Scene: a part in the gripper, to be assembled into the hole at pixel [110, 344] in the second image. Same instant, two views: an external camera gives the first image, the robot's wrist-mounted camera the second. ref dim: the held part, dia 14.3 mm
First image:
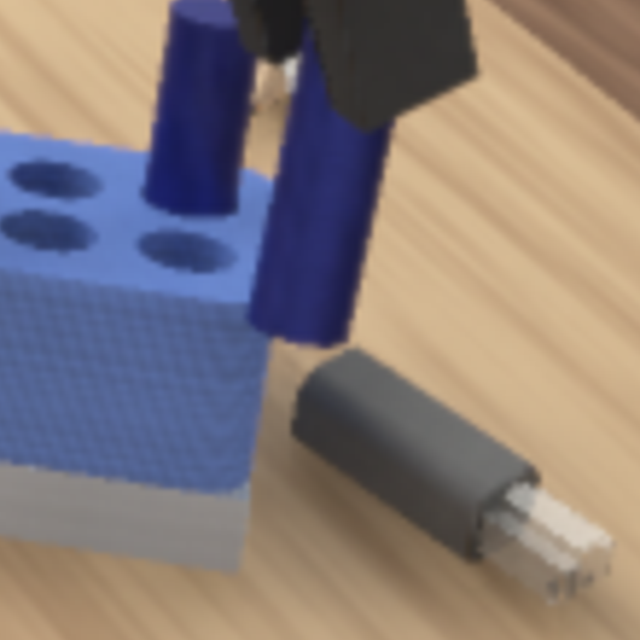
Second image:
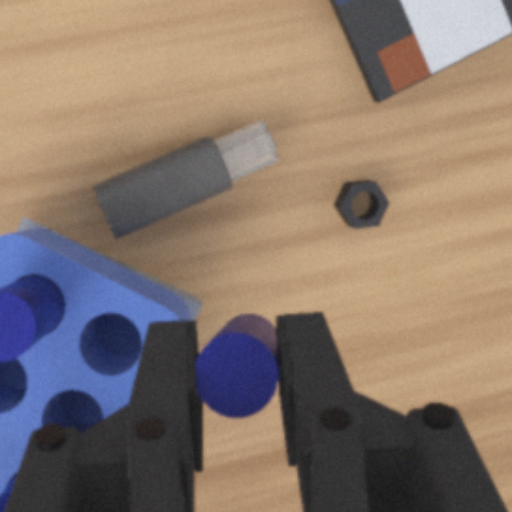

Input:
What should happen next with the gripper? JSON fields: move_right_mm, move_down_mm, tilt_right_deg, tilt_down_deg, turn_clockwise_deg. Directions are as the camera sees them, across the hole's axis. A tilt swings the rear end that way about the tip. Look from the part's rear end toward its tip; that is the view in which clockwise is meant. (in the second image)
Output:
{"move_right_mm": -32.9, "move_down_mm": 0.8, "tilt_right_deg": 4, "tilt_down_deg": 5, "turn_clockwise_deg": 0}

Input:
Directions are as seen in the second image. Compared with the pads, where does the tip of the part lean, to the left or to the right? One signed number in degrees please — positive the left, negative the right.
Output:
-3
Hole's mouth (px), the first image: x=187, y=251
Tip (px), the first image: x=297, y=328
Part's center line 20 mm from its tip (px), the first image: x=326, y=190
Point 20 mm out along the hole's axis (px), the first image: x=206, y=124
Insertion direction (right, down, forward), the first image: [-0.09, 0.94, 0.32]
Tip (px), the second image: x=249, y=344
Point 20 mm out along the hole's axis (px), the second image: x=98, y=361
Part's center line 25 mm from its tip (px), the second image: x=244, y=355
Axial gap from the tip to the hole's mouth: 3.1 mm
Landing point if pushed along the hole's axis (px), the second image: x=249, y=341
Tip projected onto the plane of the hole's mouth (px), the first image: x=293, y=349

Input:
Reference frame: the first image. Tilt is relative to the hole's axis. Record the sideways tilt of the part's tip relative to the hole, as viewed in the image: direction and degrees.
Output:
Left, 3°

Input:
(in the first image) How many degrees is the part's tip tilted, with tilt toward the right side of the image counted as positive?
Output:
-3°
